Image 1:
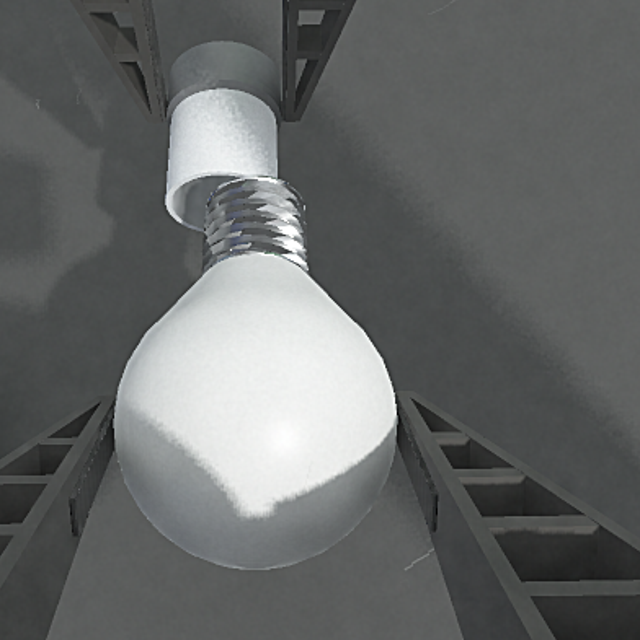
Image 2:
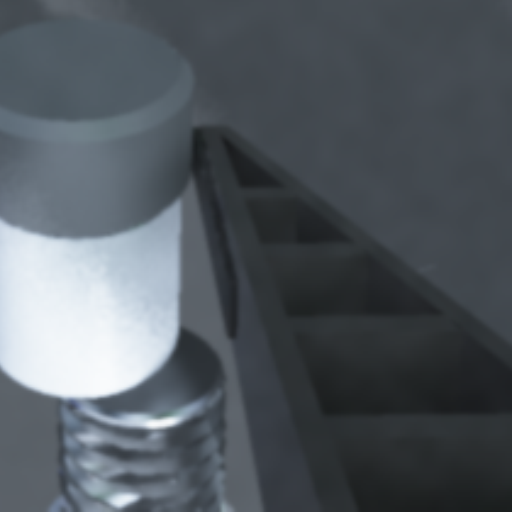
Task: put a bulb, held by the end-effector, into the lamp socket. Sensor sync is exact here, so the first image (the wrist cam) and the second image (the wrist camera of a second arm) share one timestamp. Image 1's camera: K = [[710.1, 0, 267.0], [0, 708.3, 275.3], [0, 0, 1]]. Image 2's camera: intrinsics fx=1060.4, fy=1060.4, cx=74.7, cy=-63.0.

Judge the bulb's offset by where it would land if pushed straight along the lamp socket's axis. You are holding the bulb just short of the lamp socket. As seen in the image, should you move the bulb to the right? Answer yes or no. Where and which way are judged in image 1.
No
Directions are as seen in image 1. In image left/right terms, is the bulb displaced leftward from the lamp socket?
No
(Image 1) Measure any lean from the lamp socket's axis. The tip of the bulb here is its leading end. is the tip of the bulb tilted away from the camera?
yes
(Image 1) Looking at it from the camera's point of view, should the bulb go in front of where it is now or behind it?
behind
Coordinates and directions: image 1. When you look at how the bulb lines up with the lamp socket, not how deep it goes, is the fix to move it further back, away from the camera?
Yes
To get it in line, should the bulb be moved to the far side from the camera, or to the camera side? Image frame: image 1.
To the far side from the camera, 4.9 mm.
